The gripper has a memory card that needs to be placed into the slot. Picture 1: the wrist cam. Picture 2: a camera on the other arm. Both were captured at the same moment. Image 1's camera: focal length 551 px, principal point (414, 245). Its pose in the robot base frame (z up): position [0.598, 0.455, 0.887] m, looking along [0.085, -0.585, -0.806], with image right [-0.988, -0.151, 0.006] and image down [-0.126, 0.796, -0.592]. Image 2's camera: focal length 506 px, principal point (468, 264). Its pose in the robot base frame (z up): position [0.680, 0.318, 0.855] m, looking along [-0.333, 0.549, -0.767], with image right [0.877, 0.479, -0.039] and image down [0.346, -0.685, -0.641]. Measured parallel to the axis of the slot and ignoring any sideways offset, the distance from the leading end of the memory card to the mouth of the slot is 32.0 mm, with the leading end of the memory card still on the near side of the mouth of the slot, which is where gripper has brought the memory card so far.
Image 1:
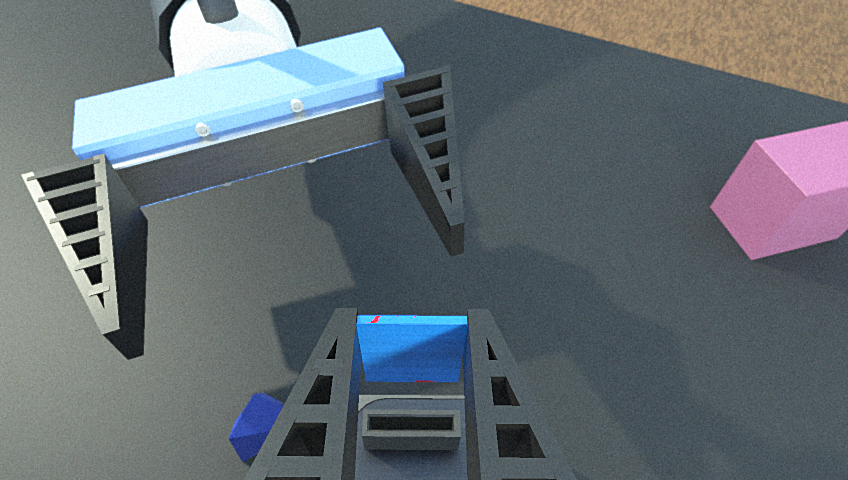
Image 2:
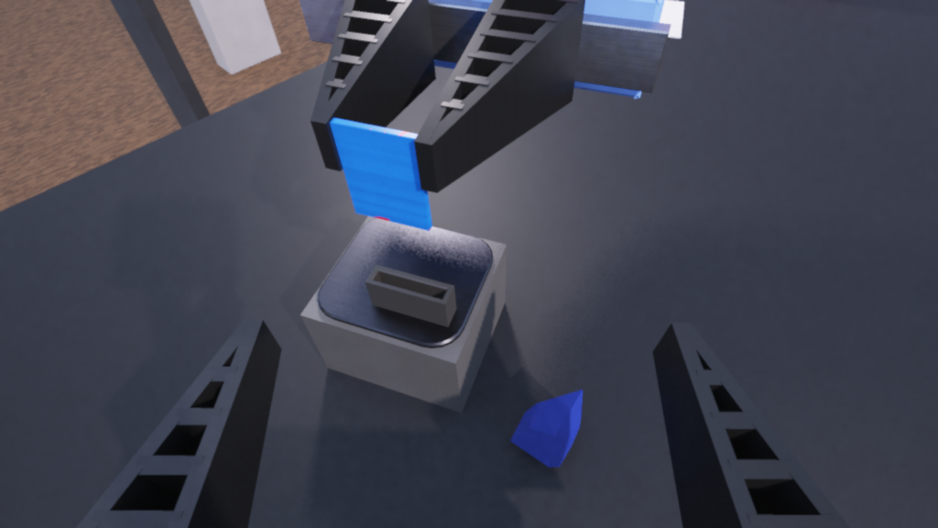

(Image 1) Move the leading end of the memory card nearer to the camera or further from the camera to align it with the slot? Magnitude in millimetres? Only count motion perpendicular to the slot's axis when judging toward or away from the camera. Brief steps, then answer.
Image 1: lower end at (412, 378), slot at (411, 422)
Image 2: lower end at (393, 219), slot at (409, 283)
Let g be the gap along the axis, d the offset away from image 1's camera, and s the offset to the right in image 1
s ≈ 0.0 mm
In image 1 it looks 11.1 mm out along the axis: 0.32 g + 0.95 d = 11.1
In image 2 it looks 19.4 mm out along the axis: 0.62 g - 0.65 d + 0.44 s = 19.4
Solving: g = 32.2 mm, d = 0.8 mm
Answer: Nearer, 0.8 mm
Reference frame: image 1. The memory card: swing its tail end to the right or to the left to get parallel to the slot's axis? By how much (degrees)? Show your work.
Lower end at (412, 378)
30 mm back along its center line: (412, 323)
If it were straight, that would be at (412, 323)
The difference has a component of 0.2 px to the left
At about 4.57 px/mm, that's 0.2 / 4.57 = 0.0 mm
Its tail end leans asin(0.0 / 30) = 0° that way
Answer: 0 degrees
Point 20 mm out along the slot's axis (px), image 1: (411, 399)
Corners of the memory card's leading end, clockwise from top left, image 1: (366, 374), (457, 374), (457, 382), (366, 381)
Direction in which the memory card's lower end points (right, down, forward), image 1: [0.00, 0.59, 0.81]
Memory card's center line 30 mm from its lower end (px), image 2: (375, 134)
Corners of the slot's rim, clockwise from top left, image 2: (378, 269), (446, 288), (441, 298), (372, 278)
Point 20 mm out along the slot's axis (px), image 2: (401, 244)
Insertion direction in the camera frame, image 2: [0.04, 0.64, 0.77]
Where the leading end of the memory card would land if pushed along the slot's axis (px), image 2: (407, 285)
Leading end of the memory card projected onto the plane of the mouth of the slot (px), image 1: (411, 419)
